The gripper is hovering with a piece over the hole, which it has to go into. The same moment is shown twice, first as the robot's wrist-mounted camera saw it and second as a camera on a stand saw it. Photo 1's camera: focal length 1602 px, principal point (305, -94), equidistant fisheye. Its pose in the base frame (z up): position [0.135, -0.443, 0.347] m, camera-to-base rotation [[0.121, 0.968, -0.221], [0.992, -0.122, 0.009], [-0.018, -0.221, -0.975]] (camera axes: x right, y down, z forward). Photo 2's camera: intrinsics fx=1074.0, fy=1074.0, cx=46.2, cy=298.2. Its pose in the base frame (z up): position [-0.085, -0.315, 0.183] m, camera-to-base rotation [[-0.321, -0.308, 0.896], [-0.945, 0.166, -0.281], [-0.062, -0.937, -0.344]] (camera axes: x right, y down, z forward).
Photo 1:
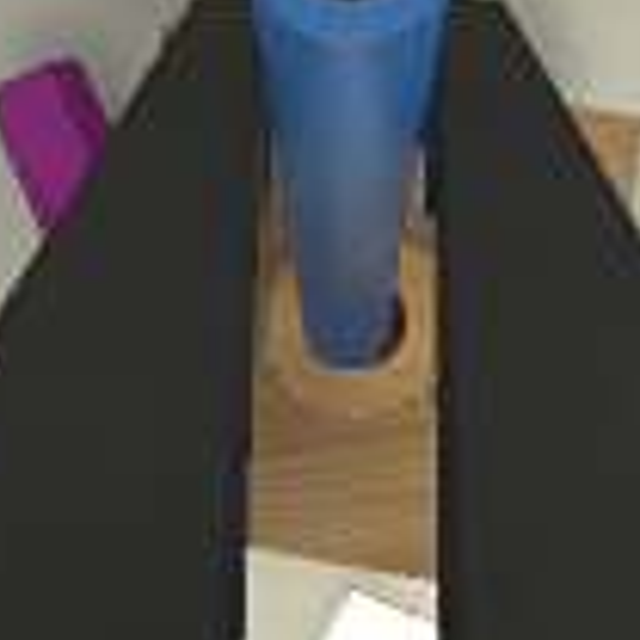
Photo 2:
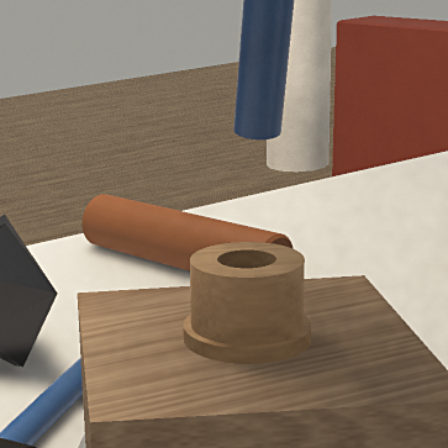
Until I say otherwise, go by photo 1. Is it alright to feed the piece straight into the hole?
No. Tilt the piece's back end 11° down in the image, pivoting on its tip. Shift the piece 2.6 mm right. Then push it straight in.
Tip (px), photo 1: (345, 329)
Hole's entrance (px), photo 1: (360, 321)
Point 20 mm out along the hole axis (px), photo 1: (362, 326)
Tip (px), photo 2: (257, 130)
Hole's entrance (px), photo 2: (246, 258)
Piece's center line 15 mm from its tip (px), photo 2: (262, 70)
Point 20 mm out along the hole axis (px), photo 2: (246, 181)
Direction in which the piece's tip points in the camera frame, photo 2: [0.02, 0.86, 0.51]
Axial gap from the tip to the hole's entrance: 32.3 mm
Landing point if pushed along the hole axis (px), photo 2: (256, 257)
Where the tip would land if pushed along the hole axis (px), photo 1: (343, 321)

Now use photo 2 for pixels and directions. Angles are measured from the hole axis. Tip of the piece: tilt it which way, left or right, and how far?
4° to the right

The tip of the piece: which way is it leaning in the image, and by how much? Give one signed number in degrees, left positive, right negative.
4°
